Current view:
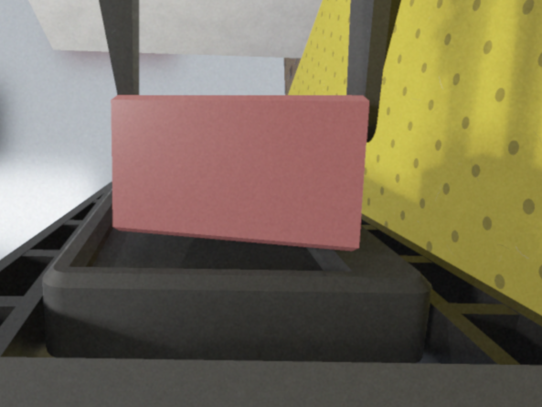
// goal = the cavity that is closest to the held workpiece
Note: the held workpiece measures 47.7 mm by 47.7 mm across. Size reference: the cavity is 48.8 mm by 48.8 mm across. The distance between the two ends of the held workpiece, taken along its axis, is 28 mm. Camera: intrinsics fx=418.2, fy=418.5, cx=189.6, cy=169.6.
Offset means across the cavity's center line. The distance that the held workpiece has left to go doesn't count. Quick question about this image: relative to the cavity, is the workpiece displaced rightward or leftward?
It's displaced rightward.

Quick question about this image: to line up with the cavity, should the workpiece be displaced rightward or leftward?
It should be displaced leftward.

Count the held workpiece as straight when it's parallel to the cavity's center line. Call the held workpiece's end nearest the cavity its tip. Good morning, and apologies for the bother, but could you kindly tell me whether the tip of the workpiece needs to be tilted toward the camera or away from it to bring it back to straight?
Away

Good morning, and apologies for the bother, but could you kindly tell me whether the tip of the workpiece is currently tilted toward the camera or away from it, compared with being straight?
Toward

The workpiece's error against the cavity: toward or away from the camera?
Away

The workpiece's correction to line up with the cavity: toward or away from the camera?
Toward
